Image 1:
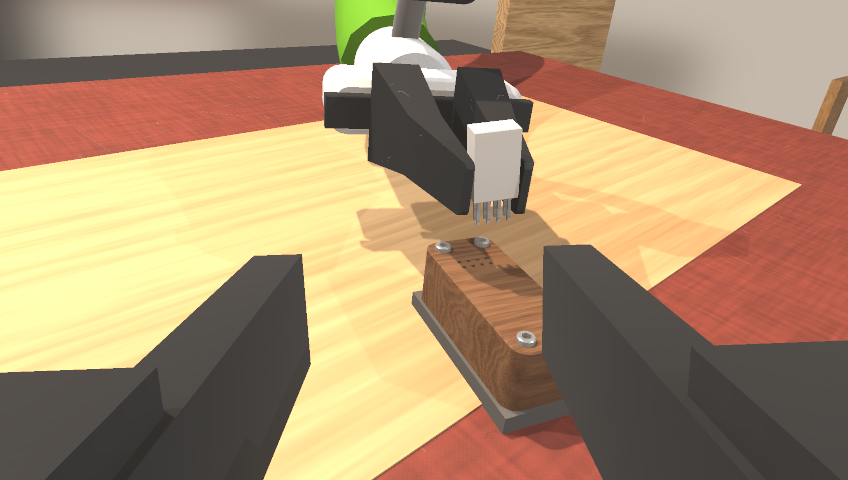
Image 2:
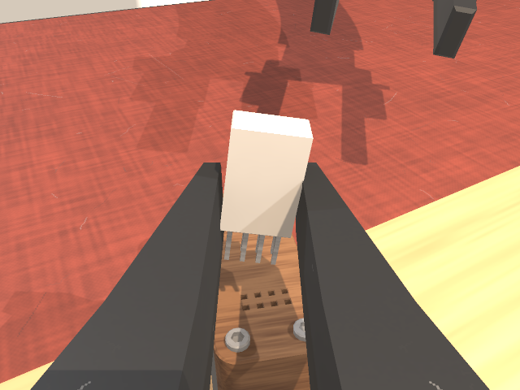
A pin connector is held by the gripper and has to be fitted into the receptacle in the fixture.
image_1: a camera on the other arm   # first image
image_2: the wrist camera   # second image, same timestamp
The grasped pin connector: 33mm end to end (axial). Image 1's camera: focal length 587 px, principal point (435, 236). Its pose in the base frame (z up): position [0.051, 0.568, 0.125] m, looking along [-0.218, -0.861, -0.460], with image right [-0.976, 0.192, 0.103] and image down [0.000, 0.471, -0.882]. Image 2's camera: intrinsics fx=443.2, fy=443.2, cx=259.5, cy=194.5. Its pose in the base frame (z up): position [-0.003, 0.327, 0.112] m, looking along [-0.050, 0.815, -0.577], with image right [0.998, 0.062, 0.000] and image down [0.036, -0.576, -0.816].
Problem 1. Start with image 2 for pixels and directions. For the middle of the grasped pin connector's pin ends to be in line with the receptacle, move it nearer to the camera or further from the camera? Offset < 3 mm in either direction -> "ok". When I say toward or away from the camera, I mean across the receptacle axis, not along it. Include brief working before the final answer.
Image 2: lower end at (250, 255), receptacle at (265, 298)
Image 1: lower end at (491, 219), receptacle at (475, 262)
Let g be the gap along the axis, d the offset away from image 2's camera, and s the offset to the right in image 2
s ≈ -3.7 mm
In image 2 it looks 9.6 mm out along the axis: 0.66 g + 0.75 d + 0.02 s = 9.6
In image 1 it looks 14.8 mm out along the axis: 0.87 g - 0.45 d - 0.19 s = 14.8
Solving: g = 15.7 mm, d = -0.9 mm
Answer: ok
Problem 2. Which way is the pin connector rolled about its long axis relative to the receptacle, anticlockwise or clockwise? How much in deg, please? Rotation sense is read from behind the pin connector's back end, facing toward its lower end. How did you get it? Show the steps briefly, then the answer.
Across its lower end, its midline runs from (224, 252) to (275, 258)
Matched to the receptacle, that would run from (224, 255) to (274, 255)
So it's rolled about 10° clockwise
Answer: 10 degrees clockwise
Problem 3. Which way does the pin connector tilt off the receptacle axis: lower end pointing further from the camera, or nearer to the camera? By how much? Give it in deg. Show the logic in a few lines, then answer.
If it were straight, the pin connector would be seen about 47° from end-on
It's seen about 49° from end-on
Its back end leans 49 - 47 = 2° further from the camera, so its lower end points nearer to the camera
Answer: 2 degrees nearer
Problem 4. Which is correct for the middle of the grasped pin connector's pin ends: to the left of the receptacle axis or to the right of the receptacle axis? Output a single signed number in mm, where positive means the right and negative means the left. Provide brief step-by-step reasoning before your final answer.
Lower end at (250, 255), receptacle at (265, 298)
Gap along the axis ≈ 15.6 mm
Pushed straight in, it lands at (250, 301)
Its miss has a component of 14.8 px to the left
Scale that way ≈ 4.02 px/mm
Offset = 14.8 / 4.02 = 3.7 mm
Answer: -3.7
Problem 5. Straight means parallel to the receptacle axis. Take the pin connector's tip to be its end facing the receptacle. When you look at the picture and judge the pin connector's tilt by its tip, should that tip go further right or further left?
The tip should go further right.
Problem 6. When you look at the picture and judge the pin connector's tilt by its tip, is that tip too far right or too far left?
The tip is too far left.
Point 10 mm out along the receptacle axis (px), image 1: (479, 236)
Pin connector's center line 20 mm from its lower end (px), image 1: (493, 164)
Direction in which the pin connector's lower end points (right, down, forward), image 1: [0.02, 0.85, 0.52]
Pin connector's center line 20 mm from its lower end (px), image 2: (262, 181)
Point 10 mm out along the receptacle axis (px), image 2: (266, 270)
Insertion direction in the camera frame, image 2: [0.00, 0.82, 0.58]
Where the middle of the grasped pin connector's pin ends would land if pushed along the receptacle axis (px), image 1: (484, 260)
